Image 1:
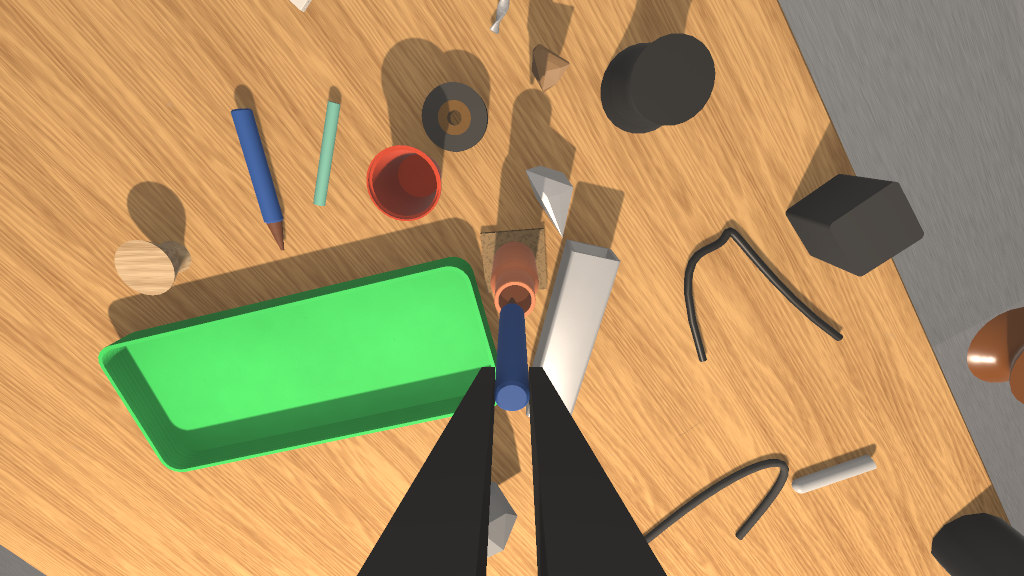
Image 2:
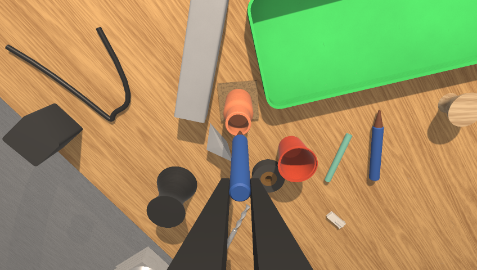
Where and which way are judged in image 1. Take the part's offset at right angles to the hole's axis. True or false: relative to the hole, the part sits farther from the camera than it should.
False
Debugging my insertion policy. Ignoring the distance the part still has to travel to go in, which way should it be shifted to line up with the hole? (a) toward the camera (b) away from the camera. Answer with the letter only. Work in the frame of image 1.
b
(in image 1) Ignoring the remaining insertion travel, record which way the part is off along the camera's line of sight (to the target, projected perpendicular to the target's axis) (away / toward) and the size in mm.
Toward, 3.6 mm
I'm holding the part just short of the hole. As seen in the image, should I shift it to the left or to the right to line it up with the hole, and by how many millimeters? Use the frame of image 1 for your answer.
To the right, 1.5 mm
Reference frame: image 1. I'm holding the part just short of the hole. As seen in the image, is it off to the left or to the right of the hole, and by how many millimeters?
To the left, 1.5 mm
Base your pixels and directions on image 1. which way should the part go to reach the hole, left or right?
right
